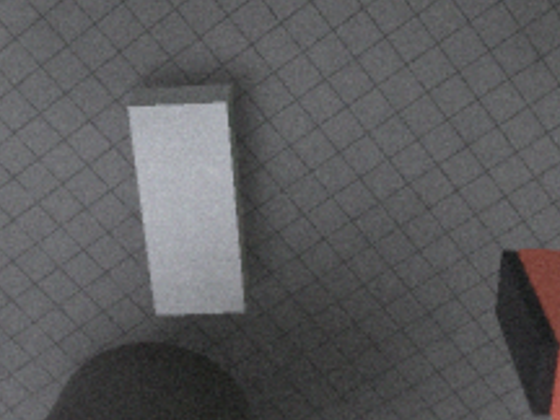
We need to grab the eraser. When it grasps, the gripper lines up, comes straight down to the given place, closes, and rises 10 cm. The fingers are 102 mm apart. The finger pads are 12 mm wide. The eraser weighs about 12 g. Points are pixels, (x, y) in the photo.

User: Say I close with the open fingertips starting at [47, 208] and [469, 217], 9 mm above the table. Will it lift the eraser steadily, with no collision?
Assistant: Yes.
